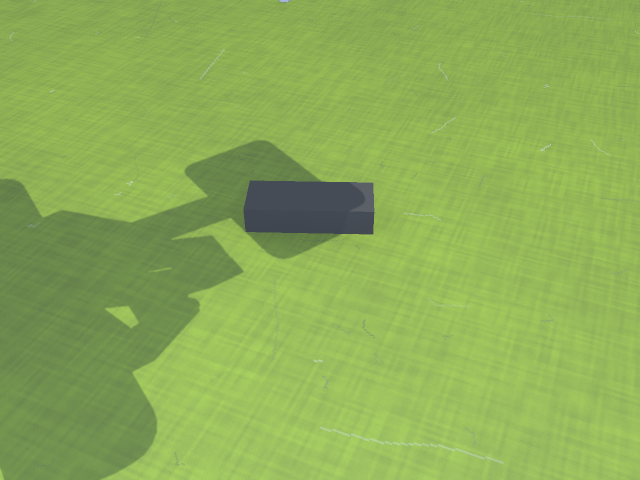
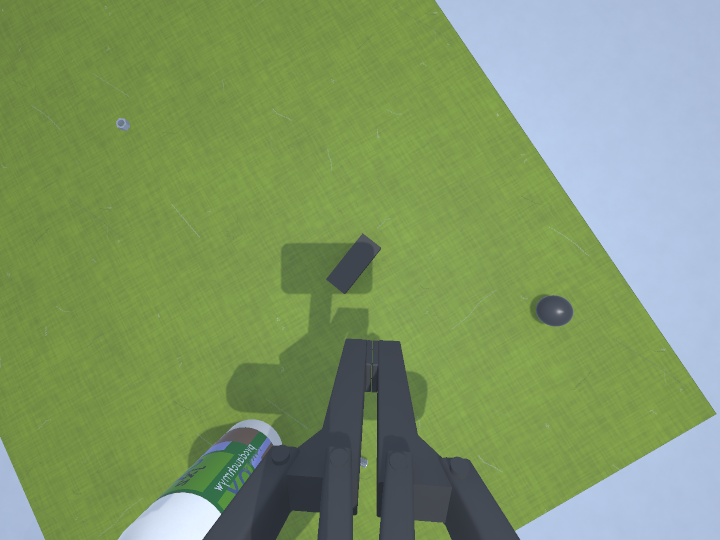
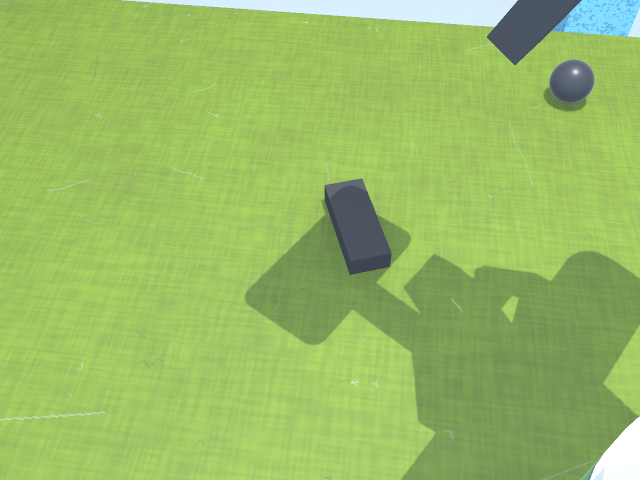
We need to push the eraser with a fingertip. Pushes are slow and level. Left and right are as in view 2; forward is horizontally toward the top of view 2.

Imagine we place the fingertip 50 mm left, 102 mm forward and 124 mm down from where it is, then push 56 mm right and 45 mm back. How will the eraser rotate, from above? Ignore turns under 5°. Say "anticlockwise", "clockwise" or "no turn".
clockwise
